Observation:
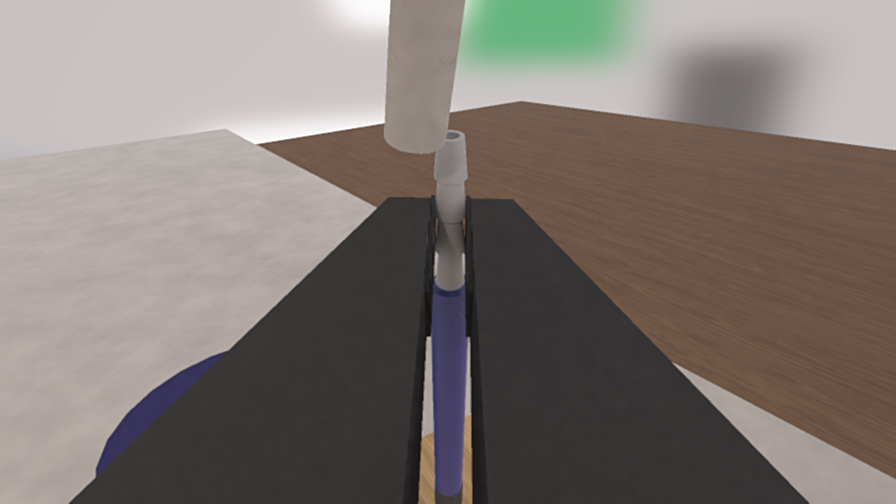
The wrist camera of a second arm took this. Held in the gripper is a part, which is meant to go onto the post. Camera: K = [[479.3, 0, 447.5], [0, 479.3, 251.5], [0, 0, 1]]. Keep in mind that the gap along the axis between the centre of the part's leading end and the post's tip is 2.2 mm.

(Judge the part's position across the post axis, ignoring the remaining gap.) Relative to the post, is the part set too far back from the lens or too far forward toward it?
Too far forward toward the lens, 6.1 mm.
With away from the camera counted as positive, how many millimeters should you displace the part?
6.1 mm
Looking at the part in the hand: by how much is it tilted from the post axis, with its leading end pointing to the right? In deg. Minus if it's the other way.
-7.1
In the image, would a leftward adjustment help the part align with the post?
No
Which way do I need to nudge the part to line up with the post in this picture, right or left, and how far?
Right, 5.0 mm
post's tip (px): (450, 135)
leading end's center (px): (414, 139)
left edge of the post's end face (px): (437, 135)
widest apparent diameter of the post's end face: 28 px
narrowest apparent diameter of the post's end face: 11 px
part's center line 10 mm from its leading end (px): (421, 64)
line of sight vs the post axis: 66.4°
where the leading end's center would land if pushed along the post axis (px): (415, 154)
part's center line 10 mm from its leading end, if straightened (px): (411, 61)
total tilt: 8.8°
